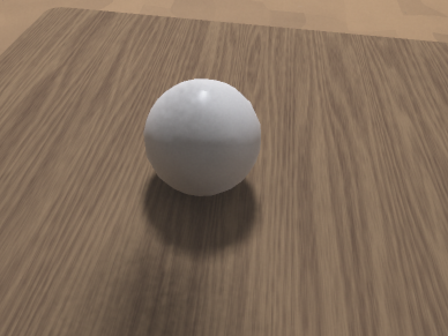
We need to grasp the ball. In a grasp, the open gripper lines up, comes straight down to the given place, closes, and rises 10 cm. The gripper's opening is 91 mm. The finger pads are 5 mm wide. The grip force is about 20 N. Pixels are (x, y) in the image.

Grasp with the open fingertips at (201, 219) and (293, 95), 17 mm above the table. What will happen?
A finger catches its edge, and pushes it aside.
